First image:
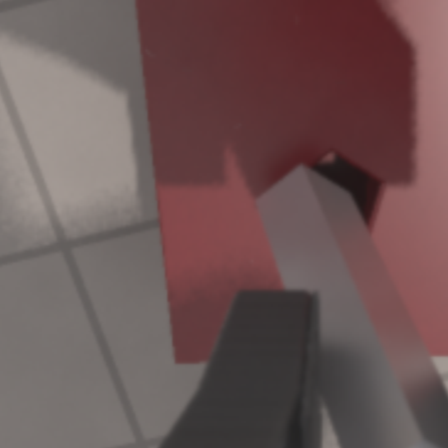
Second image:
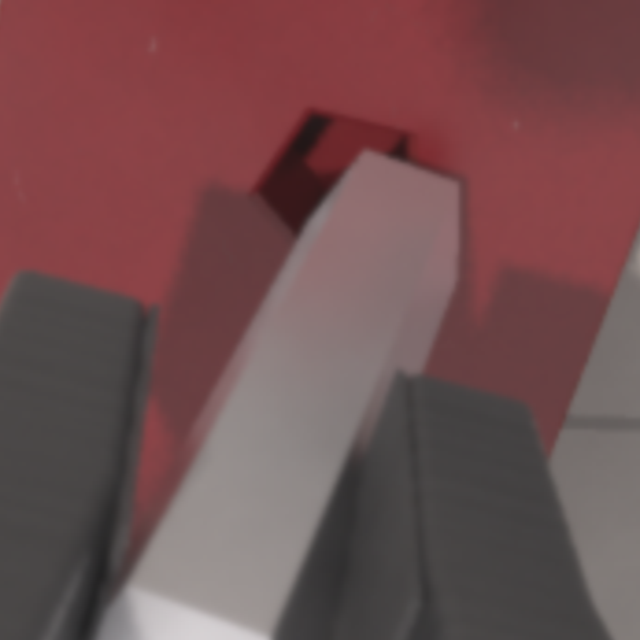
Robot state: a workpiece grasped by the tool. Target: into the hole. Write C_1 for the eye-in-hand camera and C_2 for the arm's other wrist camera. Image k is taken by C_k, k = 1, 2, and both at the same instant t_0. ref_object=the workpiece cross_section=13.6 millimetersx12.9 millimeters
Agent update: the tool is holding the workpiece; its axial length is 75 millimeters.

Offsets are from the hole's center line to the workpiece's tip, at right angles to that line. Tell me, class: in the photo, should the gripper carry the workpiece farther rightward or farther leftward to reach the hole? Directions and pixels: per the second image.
It should carry it farther leftward.
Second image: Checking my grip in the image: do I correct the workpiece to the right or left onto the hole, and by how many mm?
Left, 4.0 mm
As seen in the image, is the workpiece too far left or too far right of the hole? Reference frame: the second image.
Too far right
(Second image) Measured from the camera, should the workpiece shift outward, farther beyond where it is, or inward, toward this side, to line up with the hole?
Inward
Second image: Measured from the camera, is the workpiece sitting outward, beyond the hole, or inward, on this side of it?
Outward
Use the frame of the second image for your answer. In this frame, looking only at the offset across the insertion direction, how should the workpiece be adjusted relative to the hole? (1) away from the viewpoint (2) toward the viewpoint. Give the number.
2
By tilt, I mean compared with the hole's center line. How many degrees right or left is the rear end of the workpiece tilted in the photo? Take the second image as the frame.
11° left.
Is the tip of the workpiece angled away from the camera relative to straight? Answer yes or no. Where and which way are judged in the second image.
yes
